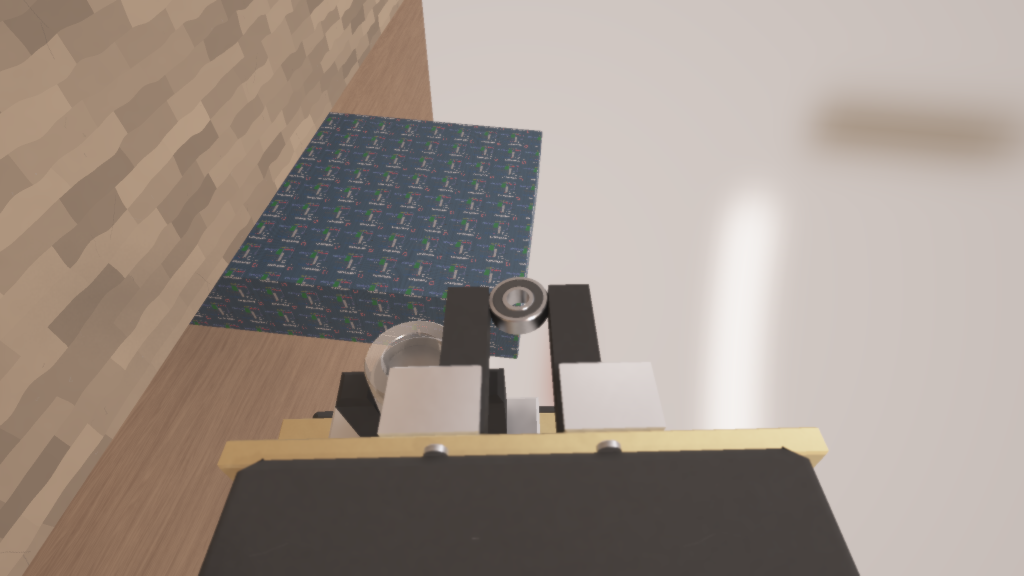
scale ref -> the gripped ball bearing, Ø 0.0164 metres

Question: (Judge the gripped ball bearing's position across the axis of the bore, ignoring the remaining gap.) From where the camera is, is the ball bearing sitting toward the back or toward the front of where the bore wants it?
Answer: back

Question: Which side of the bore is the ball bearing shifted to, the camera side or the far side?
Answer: The far side, 5.5 mm.

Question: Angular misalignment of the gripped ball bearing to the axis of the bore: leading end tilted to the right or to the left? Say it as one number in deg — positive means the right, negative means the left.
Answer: +4
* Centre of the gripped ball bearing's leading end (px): (519, 311)
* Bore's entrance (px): (412, 356)
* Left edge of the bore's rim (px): (382, 361)
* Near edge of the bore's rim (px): (413, 382)
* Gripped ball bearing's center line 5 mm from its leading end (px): (518, 299)
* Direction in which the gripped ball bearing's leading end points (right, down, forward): [0.08, 0.67, 0.74]
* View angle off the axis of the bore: 38°
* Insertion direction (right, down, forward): [0.02, 0.69, 0.72]
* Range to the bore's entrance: 14.3 cm
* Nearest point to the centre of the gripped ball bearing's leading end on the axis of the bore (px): (409, 343)
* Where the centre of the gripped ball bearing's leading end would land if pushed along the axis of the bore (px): (519, 324)
